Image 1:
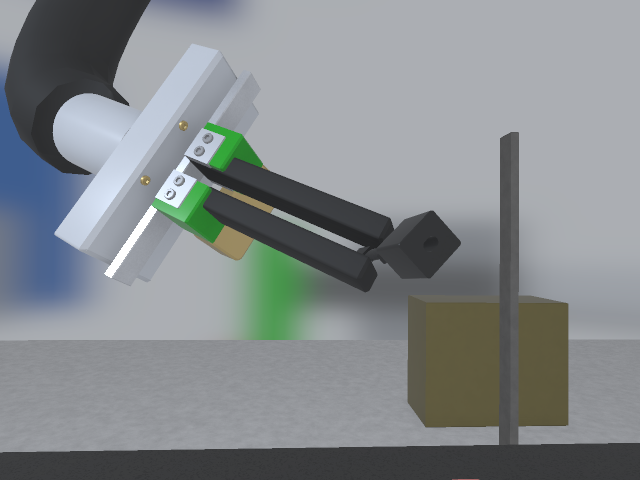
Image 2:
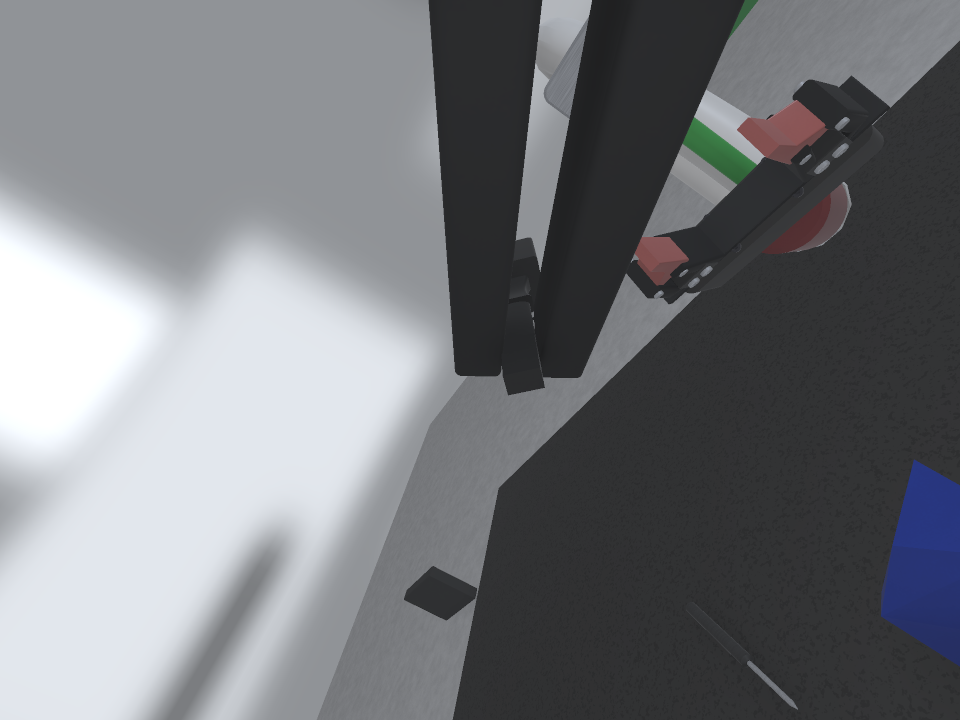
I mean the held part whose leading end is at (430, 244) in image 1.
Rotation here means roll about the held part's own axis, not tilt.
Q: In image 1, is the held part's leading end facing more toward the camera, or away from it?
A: toward
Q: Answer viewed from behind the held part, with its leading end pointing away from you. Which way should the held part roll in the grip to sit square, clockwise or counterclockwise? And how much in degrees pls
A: 16 degrees clockwise
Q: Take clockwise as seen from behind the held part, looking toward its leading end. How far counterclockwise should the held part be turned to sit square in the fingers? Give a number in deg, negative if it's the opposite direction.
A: -16
